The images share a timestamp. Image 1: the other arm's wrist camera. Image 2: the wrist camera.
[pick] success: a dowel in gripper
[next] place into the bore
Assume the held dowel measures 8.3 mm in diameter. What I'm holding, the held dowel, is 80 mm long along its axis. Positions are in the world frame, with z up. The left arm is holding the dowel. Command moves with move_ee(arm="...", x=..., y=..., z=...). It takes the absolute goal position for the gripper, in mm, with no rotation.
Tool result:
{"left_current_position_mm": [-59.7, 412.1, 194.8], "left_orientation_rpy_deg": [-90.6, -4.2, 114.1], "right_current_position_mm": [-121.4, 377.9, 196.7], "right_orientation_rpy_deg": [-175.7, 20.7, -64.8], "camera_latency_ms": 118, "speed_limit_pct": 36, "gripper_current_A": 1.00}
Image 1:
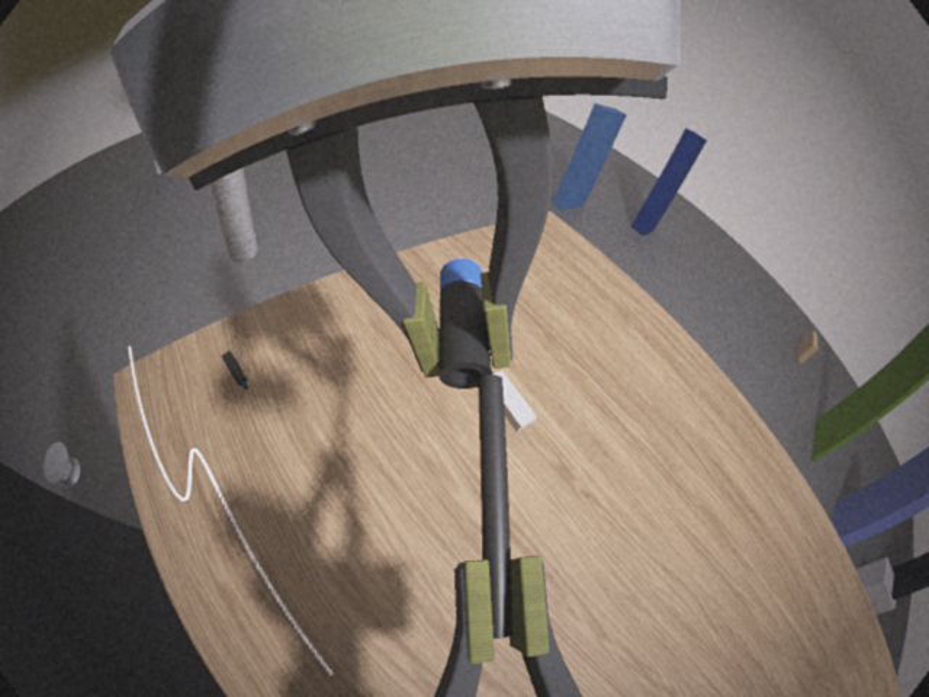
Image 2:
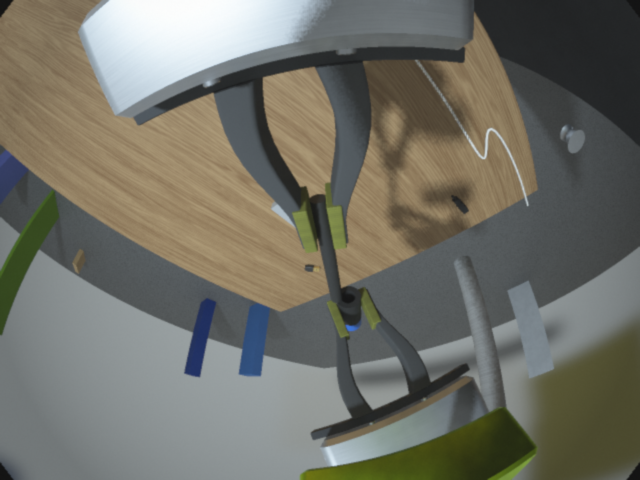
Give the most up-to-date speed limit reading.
36%
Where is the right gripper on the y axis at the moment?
377.9
